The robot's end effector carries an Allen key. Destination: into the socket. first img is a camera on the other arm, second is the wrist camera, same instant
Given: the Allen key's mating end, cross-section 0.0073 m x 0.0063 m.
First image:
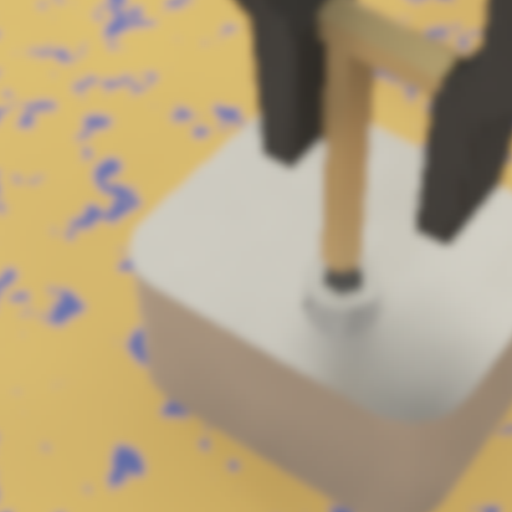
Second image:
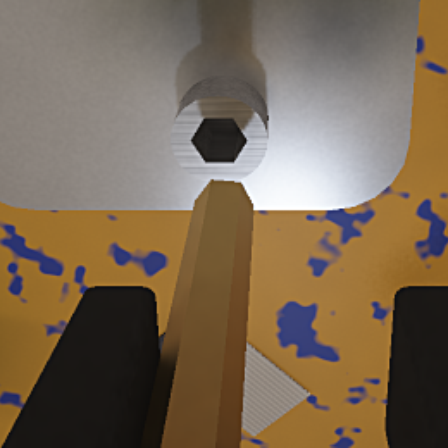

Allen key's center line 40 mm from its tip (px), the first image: [352, 61]
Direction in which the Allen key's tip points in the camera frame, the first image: [0.02, 0.66, 0.75]
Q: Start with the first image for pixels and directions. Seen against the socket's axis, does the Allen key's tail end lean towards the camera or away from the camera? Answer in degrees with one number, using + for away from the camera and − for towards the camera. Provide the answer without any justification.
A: 0
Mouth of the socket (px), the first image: [343, 278]
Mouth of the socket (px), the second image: [219, 140]
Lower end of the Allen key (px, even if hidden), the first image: [341, 257]
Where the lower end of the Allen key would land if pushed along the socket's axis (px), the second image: [230, 163]
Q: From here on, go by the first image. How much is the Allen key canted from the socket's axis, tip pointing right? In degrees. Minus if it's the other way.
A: 0
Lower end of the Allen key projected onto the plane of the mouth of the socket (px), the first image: [339, 294]
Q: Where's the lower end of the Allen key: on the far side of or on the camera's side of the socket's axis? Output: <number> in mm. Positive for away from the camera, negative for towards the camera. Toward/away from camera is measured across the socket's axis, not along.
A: -4
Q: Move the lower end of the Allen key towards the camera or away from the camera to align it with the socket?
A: Away
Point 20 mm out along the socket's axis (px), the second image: [202, 229]
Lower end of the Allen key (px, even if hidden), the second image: [224, 201]
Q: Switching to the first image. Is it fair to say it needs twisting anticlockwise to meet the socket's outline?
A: Yes
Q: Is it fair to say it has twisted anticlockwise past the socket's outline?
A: No
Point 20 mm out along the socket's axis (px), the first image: [348, 194]
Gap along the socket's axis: 9 mm
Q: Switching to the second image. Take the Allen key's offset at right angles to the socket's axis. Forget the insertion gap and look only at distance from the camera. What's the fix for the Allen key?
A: Move it toward the camera.
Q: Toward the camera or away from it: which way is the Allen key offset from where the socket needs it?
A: Away
